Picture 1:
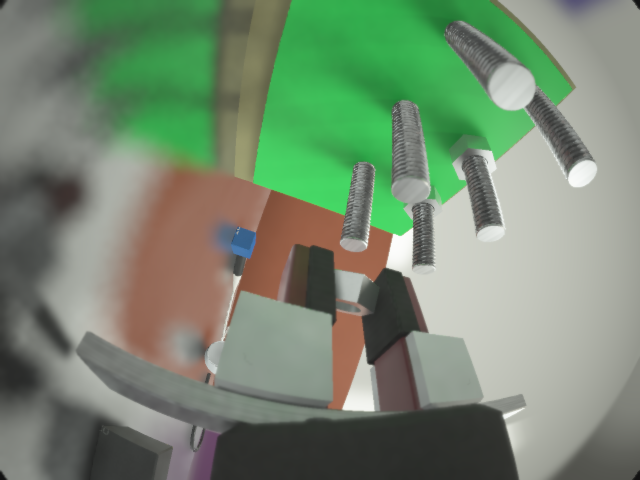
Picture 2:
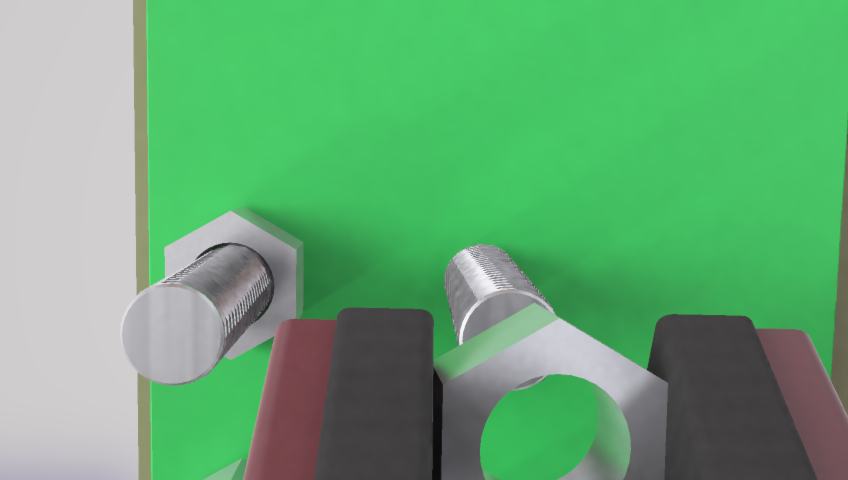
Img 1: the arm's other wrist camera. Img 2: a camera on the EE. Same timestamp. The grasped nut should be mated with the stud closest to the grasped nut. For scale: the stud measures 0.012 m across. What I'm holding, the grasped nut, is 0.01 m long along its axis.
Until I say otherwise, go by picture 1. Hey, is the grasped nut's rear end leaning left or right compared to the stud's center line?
Left
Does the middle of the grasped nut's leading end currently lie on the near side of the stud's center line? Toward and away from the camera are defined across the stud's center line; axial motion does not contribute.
Yes
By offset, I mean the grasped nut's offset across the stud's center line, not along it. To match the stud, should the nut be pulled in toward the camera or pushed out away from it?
Pushed out
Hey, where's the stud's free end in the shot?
(353, 245)
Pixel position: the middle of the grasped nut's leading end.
(350, 281)
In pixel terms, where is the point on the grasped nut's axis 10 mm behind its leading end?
(343, 306)
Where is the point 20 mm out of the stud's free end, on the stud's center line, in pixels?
(345, 291)
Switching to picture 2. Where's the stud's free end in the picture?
(511, 341)
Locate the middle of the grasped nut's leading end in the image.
(531, 419)
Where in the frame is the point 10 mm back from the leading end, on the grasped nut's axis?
(555, 449)
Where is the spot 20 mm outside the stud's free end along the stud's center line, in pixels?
(534, 387)
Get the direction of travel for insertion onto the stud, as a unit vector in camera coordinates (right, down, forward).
[-0.01, -0.11, 0.99]
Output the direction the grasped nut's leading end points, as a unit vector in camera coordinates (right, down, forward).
[-0.09, -0.07, 0.99]
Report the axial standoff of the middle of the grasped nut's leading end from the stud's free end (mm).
17.0 mm
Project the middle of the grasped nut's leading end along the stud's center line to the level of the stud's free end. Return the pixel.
(512, 375)
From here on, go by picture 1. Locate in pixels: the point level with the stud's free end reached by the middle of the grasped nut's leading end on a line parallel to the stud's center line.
(356, 241)
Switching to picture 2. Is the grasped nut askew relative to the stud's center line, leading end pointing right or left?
Left
